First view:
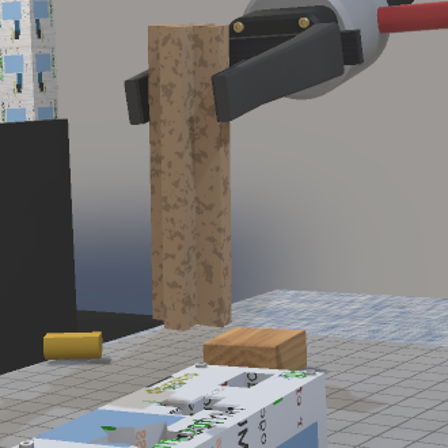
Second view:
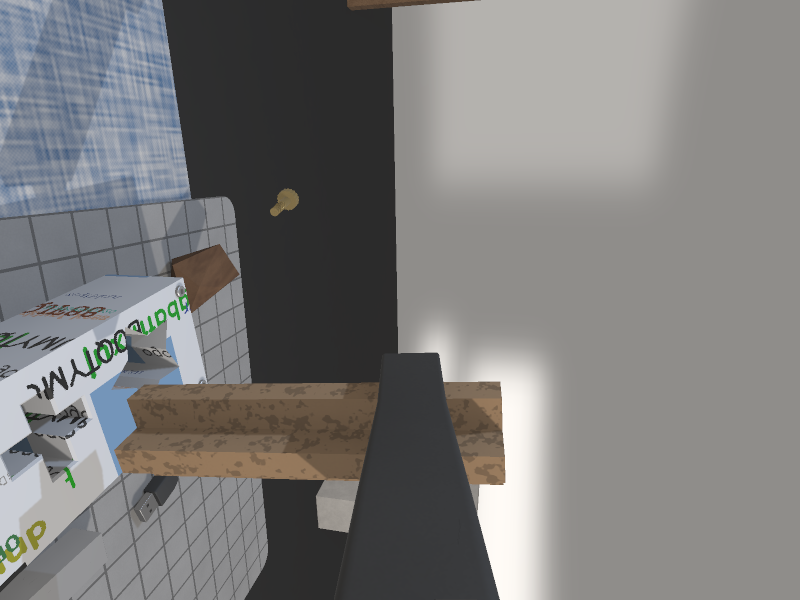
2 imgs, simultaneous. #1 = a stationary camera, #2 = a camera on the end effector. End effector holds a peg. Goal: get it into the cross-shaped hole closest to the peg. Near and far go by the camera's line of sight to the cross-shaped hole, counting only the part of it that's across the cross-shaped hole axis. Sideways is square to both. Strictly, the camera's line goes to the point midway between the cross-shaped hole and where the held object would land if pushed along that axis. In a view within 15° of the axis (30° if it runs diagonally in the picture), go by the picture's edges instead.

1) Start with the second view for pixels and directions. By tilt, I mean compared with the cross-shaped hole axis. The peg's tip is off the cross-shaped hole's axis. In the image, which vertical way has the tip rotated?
Down
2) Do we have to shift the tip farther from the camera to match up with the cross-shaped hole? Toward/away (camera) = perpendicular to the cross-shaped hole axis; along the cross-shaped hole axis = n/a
No
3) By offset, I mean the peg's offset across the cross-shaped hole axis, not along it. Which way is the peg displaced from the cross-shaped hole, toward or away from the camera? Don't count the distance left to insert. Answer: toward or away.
away
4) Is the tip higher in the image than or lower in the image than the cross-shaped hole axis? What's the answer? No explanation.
Higher
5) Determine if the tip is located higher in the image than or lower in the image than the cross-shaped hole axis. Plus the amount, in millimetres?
Higher, 5.8 mm
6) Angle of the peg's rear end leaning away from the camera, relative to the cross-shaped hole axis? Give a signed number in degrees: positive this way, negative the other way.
0
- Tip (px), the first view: (191, 320)
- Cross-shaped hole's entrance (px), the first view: (197, 405)
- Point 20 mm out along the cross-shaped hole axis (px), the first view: (195, 359)
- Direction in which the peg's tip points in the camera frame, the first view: [0.02, 0.99, 0.11]
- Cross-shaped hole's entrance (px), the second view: (51, 434)
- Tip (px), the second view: (149, 430)
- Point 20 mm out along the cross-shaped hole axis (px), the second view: (96, 440)
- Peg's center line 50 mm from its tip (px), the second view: (277, 431)
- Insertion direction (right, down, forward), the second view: [-0.98, -0.05, 0.20]
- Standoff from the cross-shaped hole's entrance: 38.3 mm
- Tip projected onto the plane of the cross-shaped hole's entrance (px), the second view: (62, 420)
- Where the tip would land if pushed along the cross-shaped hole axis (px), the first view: (195, 408)
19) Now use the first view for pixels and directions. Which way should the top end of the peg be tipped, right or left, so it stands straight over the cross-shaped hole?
It should be tipped left.
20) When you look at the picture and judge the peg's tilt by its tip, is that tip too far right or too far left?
The tip is too far left.
